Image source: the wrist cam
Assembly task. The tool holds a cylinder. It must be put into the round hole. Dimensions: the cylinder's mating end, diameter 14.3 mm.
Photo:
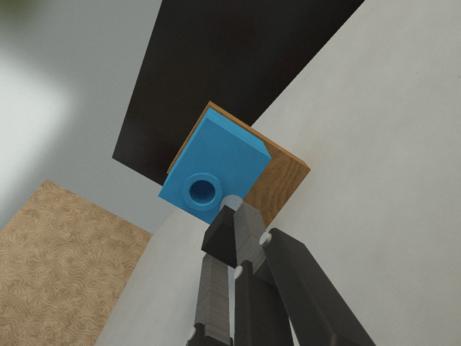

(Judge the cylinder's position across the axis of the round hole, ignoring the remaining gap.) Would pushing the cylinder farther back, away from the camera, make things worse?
Yes

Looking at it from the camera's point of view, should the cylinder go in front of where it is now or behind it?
front

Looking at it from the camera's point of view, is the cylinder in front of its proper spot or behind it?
behind

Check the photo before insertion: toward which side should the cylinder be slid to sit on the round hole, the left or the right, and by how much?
The left, 18.7 mm

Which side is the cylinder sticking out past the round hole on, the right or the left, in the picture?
right

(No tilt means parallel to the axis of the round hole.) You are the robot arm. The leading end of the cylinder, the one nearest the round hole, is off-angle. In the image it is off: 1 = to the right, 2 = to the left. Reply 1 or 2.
1
